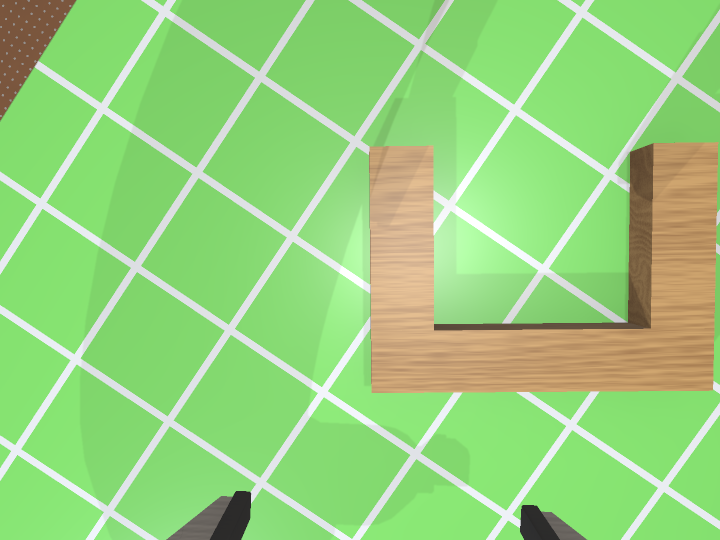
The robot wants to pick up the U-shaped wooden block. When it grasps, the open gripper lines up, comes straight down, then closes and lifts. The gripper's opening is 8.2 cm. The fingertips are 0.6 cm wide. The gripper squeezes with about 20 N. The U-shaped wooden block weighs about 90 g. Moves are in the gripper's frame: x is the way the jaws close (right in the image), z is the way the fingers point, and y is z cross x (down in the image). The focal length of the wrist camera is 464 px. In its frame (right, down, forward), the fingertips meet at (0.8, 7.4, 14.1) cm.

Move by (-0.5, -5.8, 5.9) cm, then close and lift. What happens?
The fingers miss it, and close on air.
